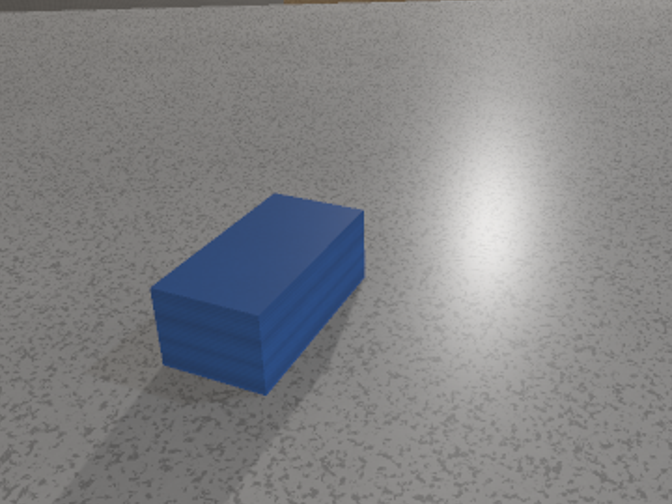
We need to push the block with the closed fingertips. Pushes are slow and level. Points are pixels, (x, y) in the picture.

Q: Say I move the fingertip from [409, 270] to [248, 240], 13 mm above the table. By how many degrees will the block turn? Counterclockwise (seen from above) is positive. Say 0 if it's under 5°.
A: 63
